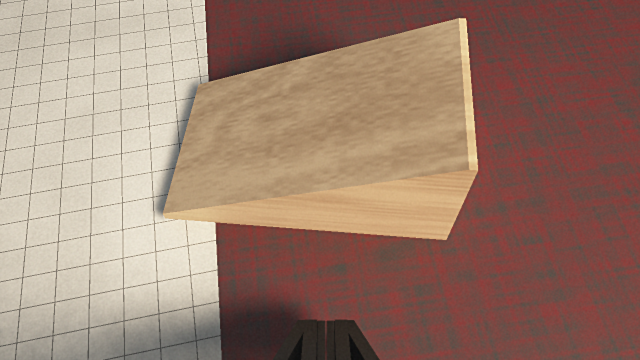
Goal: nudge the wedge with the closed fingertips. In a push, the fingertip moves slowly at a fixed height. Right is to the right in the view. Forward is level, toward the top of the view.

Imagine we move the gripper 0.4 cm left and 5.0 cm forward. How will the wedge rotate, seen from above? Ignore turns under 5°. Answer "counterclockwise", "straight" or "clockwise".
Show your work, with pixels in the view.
The push goes from (325, 340) to (312, 168).
In the view, it goes mostly up.
The center of mass is at (350, 136). Projected to the push's height, it's at (350, 145).
The push's line passes left of the center of mass.
Pushing up, left of the center of mass, turns it clockwise.
Answer: clockwise

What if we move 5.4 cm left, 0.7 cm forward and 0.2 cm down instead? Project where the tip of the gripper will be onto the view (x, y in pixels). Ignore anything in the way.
(117, 314)

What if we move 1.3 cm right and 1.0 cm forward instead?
(377, 301)
